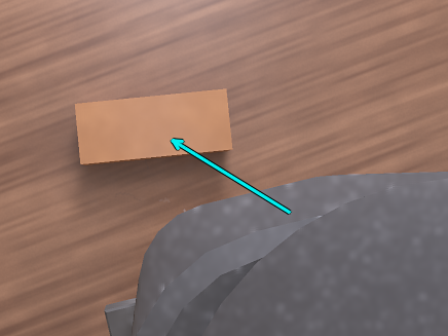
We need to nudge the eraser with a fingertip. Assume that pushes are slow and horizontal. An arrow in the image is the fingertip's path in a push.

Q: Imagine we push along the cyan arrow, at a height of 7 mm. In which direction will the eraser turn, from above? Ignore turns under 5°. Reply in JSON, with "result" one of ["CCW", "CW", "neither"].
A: {"result": "CCW"}
